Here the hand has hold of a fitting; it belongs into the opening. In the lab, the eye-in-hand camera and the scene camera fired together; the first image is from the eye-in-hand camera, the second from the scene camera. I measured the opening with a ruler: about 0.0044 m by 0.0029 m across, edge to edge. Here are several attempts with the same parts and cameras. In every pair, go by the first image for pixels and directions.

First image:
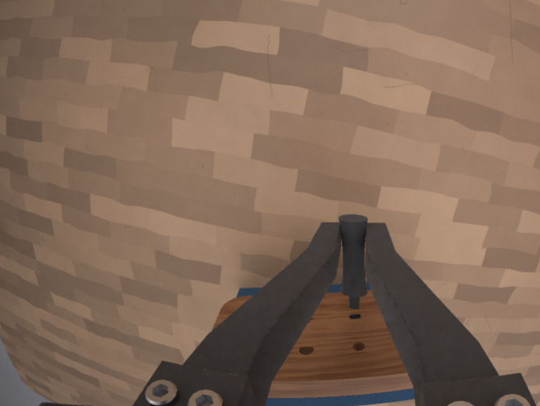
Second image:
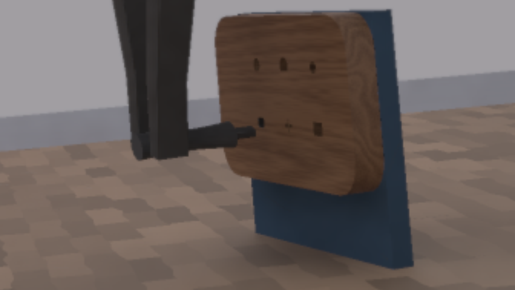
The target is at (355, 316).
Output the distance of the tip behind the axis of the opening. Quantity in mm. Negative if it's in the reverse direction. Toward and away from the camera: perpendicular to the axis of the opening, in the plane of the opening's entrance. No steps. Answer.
2.4

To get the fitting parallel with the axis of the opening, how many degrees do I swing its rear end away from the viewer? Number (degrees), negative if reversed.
-1

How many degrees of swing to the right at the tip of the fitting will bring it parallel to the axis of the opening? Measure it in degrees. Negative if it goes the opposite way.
2

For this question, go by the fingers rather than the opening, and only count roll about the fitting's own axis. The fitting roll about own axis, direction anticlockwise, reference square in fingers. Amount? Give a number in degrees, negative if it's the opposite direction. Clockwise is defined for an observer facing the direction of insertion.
-13
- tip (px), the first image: (354, 307)
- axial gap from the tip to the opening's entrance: 2.9 mm

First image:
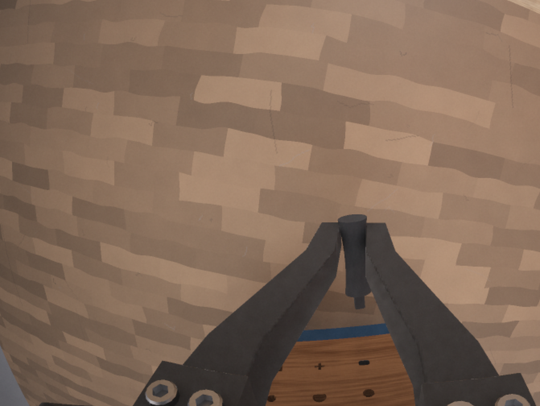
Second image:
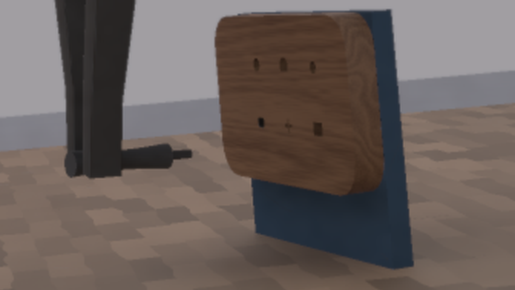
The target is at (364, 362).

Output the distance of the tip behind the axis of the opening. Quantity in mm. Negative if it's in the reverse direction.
6.9

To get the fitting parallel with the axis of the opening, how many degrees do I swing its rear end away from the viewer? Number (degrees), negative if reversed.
2

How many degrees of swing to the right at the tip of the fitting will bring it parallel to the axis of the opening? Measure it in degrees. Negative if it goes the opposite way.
0

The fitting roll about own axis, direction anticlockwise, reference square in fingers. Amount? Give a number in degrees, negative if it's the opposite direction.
15
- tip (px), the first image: (359, 307)
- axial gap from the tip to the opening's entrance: 24.8 mm

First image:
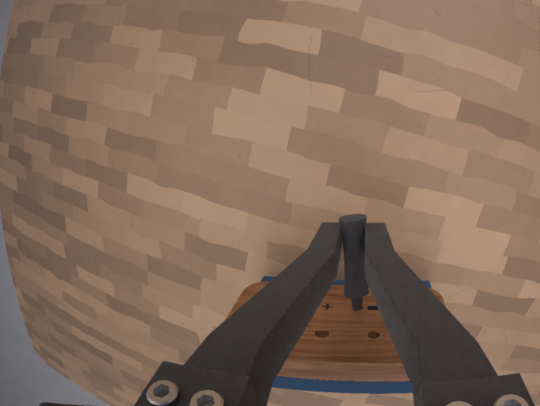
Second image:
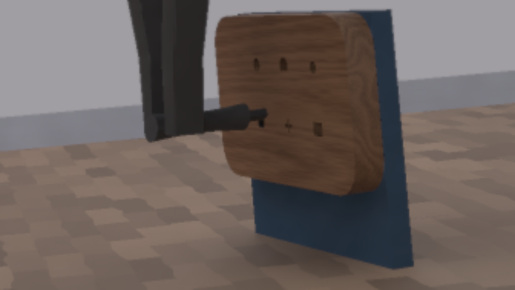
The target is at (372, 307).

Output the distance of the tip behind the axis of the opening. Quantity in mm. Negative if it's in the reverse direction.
-3.1

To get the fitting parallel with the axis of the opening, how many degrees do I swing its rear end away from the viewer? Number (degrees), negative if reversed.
0

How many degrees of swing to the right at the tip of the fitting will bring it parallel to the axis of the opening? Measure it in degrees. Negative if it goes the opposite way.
-3

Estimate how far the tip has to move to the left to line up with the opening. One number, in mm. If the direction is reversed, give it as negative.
-6.2

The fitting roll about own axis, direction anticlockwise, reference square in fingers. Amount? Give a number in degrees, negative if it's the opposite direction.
28
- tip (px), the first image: (357, 308)
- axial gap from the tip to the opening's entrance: 1.6 mm

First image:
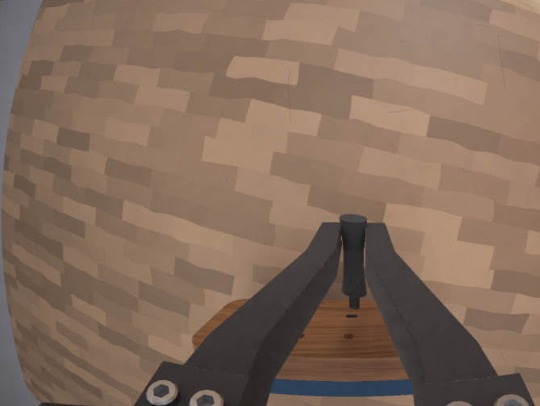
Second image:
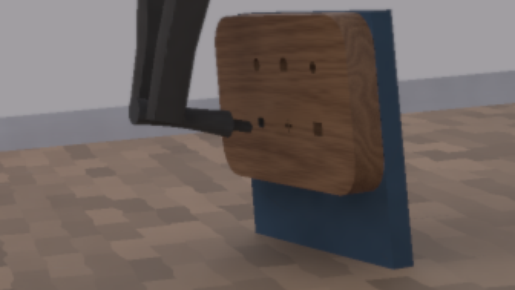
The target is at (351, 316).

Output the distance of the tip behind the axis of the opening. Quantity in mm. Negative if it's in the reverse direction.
1.0

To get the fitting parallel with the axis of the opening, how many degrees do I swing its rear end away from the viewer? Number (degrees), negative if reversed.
14

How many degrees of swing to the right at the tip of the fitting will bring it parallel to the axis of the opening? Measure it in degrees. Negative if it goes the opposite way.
1

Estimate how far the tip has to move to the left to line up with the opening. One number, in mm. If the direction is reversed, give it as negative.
1.2

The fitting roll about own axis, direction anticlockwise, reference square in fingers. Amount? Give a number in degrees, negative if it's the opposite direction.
-27
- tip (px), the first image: (354, 307)
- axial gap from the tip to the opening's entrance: 3.4 mm

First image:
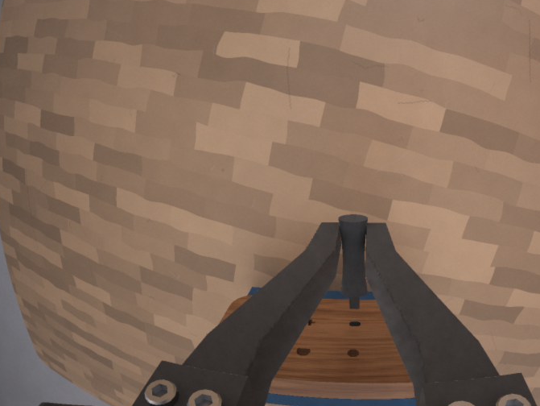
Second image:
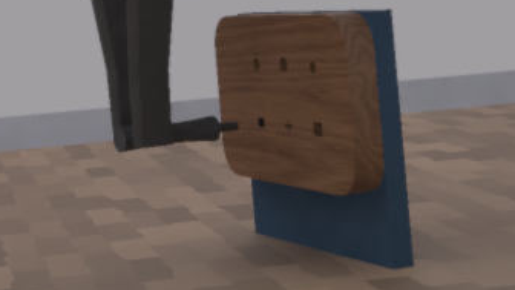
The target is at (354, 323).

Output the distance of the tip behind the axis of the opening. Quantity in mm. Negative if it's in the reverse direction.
0.0

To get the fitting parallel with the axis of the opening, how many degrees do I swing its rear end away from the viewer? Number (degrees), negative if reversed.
0

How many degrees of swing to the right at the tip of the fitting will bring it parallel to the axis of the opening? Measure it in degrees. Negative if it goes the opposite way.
0

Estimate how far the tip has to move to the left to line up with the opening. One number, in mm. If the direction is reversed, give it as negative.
0.0

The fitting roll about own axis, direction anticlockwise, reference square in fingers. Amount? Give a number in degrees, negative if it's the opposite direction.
0
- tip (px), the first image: (354, 307)
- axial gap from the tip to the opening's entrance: 8.7 mm

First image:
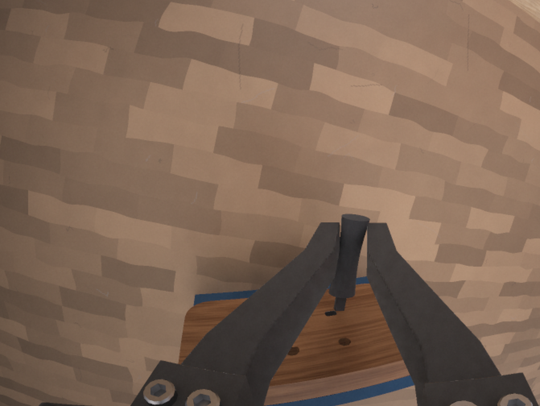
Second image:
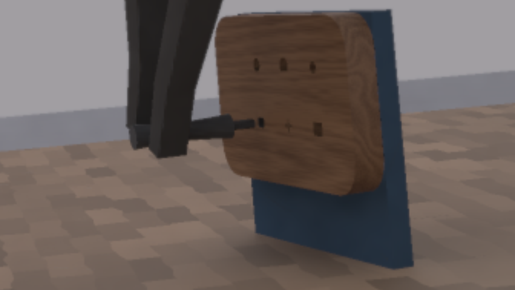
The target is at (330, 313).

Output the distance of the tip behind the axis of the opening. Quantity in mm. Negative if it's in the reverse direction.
1.2

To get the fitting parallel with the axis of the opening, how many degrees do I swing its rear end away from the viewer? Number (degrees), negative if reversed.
-3

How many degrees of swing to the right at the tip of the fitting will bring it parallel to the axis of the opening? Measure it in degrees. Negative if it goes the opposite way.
9

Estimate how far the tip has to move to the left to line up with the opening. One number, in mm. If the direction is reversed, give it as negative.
3.2
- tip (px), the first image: (338, 309)
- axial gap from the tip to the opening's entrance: 1.1 mm
